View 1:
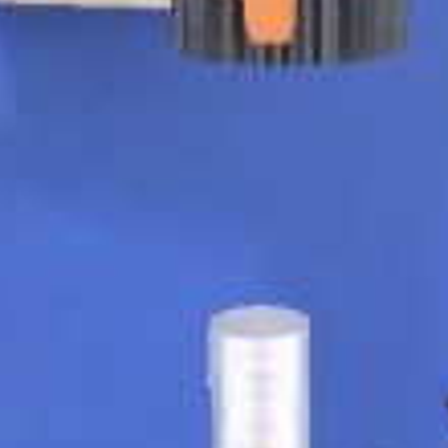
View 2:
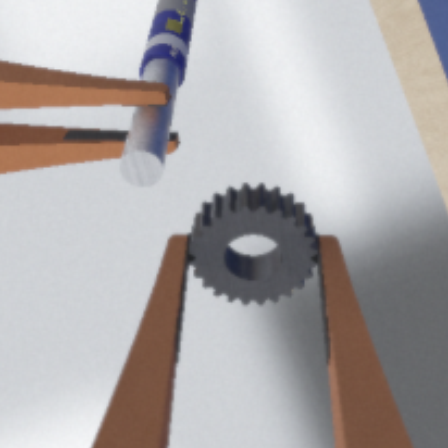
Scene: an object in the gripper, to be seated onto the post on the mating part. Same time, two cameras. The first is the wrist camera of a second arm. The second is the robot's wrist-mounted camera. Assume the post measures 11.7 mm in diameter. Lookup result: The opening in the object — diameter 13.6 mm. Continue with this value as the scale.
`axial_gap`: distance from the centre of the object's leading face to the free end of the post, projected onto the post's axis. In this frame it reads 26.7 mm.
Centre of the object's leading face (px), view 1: (289, 46)
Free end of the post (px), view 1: (259, 322)
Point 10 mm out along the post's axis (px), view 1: (258, 239)
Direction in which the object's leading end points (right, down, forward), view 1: [0.02, 0.92, 0.38]
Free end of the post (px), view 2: (141, 169)
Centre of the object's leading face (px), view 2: (253, 233)
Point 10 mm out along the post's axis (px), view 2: (136, 190)
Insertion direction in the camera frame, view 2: [0.01, -0.56, 0.83]
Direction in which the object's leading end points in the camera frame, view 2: [0.01, -0.57, 0.82]
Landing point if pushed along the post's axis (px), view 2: (253, 171)
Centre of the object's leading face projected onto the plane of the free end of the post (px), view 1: (291, 248)
